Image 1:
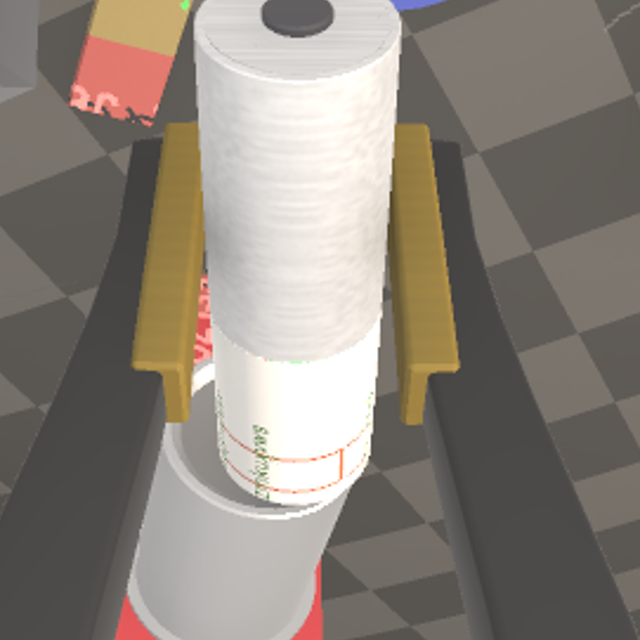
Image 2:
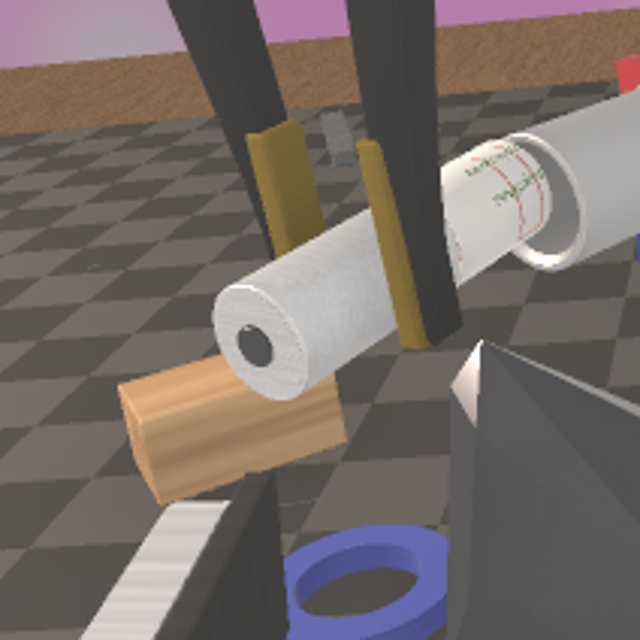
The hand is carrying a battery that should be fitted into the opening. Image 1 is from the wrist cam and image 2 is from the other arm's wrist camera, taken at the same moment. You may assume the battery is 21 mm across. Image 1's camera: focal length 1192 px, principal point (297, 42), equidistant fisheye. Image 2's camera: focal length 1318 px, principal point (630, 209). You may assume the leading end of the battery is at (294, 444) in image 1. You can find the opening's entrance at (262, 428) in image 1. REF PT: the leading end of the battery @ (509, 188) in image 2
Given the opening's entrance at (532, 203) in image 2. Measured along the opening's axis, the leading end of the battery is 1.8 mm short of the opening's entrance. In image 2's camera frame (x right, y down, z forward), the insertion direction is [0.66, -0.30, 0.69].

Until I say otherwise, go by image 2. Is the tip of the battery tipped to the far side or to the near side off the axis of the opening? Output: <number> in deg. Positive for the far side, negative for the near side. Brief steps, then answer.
Tip at (509, 188)
50 mm back along its center line: (342, 292)
If it were straight, that would be at (306, 269)
The difference has a component of 20.1 px to the near side
At about 2.98 px/mm, that's 20.1 / 2.98 = 6.7 mm
Its rear end leans asin(6.7 / 50) = 8° that way, so its tip points to the far side
=> 8
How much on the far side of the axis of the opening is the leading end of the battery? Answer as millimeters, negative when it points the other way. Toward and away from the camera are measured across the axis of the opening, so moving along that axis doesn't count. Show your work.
Image 2: tip at (509, 188), opening at (532, 203)
Image 1: tip at (294, 444), opening at (262, 428)
Let g be the gap along the axis, d the offset away from image 2's camera, and s the offset downward in image 2
s ≈ -4.6 mm
In image 2 it looks 3.1 mm out along the axis: 0.77 g + 0.64 d + 0.01 s = 3.1
In image 1 it looks 4.8 mm across the axis (right is positive): 0.84 d - 0.55 s = 4.8
Solving: g = 1.8 mm, d = 2.7 mm
=> 2.7
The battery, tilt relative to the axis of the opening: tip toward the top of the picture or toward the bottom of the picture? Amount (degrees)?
7° up
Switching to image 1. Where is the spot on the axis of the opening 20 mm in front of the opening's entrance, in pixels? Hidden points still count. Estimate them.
(286, 344)
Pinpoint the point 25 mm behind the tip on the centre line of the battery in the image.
(295, 324)
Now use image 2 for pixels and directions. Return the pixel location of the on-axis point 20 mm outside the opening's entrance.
(459, 234)
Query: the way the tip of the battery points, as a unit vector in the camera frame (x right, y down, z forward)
[0.51, -0.37, 0.77]
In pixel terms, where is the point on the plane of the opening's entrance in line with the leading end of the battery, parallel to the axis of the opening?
(516, 185)
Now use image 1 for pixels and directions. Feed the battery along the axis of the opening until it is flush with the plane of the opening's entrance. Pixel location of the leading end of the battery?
(292, 451)
